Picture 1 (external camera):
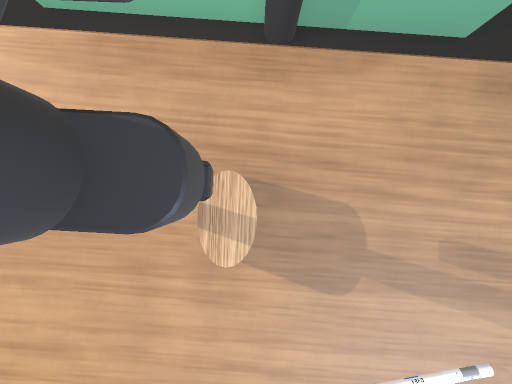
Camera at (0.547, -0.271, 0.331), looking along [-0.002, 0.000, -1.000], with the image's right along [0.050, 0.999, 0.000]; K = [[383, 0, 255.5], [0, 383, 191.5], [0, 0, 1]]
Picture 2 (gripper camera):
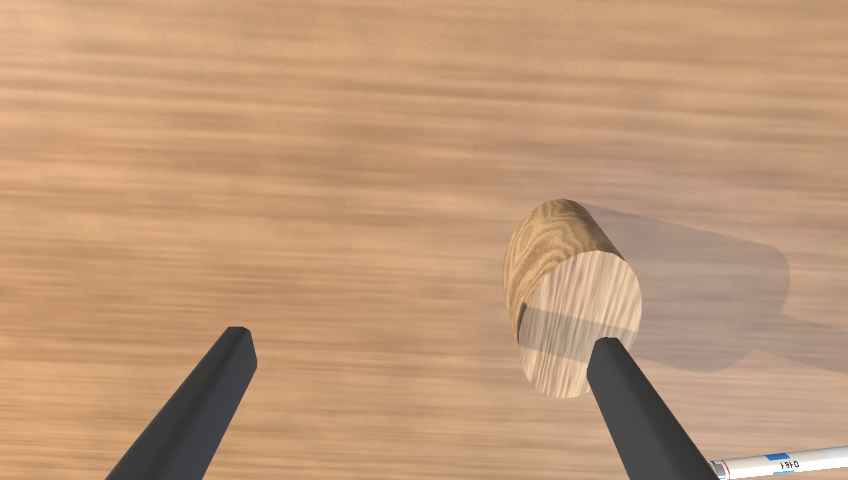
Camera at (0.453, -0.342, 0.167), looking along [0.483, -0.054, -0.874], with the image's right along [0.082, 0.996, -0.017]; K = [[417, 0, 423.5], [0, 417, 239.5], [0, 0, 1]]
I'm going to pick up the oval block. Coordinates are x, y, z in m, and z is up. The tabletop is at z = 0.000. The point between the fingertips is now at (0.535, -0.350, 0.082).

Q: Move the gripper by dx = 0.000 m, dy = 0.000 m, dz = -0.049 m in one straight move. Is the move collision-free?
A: No.

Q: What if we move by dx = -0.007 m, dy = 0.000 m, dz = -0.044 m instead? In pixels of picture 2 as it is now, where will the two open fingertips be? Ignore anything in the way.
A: (294, 243) and (551, 251)

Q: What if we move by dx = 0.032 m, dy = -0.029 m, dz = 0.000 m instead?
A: (193, 427) and (485, 436)
